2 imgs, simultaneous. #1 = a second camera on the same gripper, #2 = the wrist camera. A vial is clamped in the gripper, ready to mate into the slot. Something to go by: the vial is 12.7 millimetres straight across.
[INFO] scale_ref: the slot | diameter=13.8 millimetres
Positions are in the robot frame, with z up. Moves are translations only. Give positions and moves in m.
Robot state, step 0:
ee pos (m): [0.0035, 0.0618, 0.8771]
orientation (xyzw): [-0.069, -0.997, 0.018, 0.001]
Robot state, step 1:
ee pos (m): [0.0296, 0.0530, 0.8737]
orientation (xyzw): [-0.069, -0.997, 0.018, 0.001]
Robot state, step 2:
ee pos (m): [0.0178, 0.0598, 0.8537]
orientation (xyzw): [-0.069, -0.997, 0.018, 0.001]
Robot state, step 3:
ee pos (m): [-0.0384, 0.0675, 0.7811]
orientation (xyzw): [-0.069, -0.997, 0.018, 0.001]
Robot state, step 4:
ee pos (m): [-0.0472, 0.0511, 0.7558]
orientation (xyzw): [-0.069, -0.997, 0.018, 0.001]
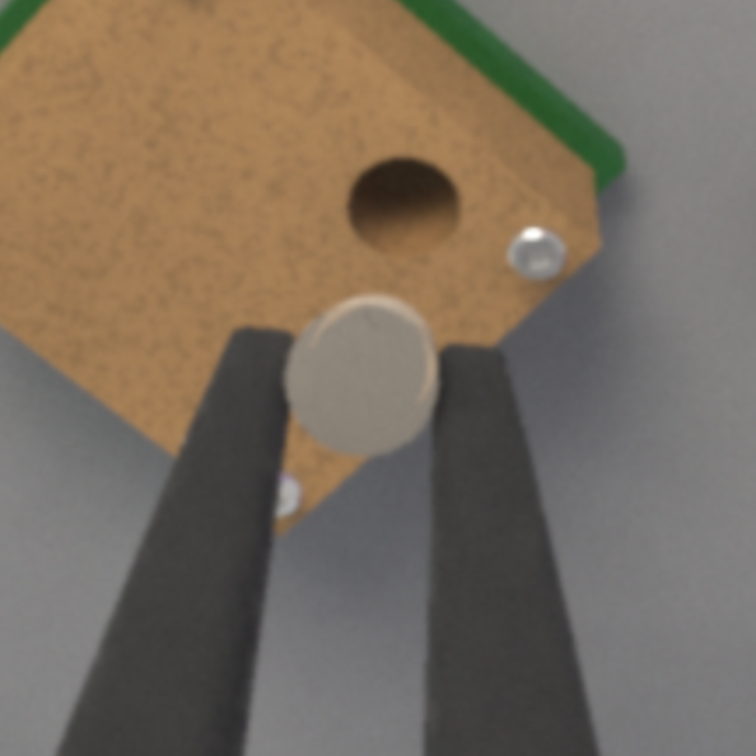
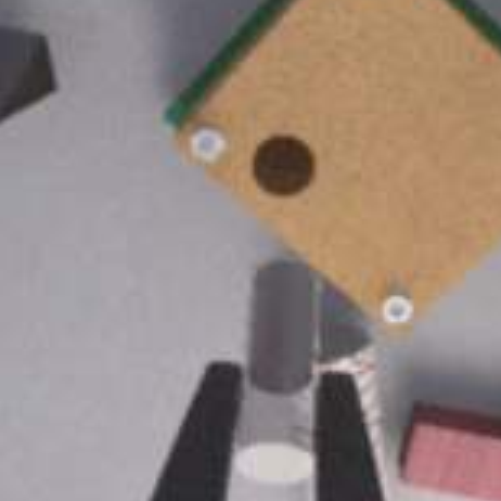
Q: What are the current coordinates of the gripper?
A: [-0.0472, 0.0511, 0.7558]
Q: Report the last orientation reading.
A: [-0.069, -0.997, 0.018, 0.001]
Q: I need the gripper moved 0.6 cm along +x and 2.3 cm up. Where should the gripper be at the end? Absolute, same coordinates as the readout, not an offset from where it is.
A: [-0.0412, 0.0511, 0.7788]
